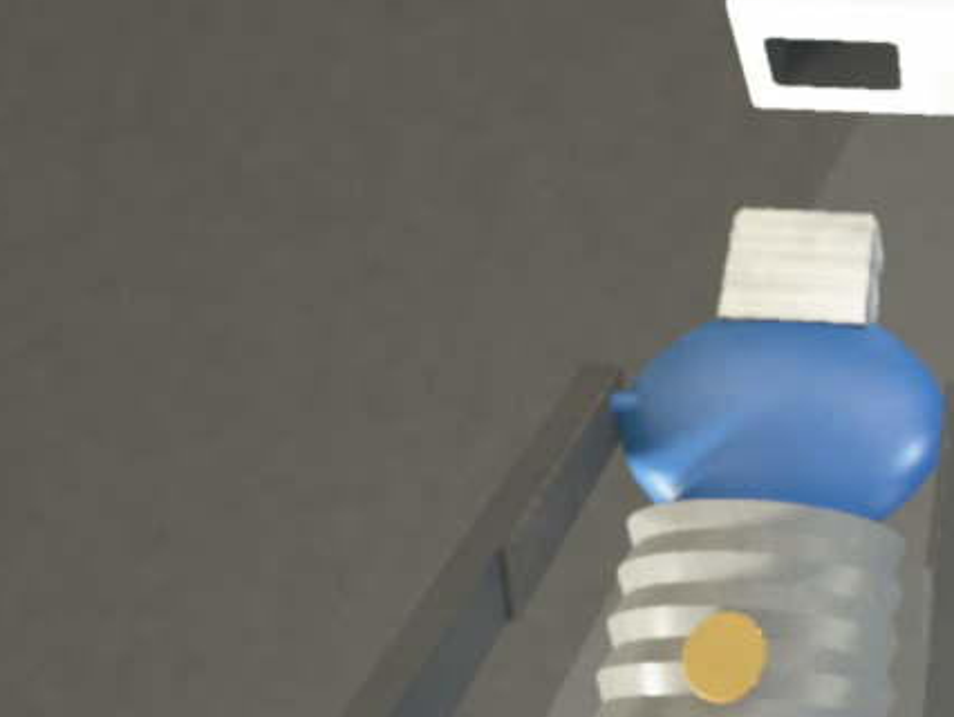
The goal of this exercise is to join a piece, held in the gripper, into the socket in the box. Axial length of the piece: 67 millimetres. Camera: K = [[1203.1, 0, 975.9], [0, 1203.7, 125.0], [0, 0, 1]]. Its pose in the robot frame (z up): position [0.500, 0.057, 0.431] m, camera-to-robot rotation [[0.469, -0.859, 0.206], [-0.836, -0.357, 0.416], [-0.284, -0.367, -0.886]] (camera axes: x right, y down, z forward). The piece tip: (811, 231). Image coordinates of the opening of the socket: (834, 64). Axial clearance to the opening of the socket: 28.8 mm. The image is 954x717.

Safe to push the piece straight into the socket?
Yes. It's lined up and straight, so push it straight in.

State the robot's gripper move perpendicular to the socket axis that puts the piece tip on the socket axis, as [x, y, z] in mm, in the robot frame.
[0.0, 0.0, 0.0]

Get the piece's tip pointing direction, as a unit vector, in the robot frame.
[0.85, 0.49, -0.19]

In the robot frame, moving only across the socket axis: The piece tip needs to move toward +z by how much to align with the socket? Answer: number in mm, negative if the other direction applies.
0.0

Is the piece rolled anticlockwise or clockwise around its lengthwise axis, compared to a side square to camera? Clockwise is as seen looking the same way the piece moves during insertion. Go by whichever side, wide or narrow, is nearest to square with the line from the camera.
Anticlockwise

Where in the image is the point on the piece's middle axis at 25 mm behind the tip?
(787, 404)

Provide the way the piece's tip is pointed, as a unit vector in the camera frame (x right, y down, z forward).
[0.05, -0.83, 0.55]

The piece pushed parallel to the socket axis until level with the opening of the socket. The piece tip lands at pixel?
(834, 64)

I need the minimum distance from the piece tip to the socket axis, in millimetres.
0.0 mm
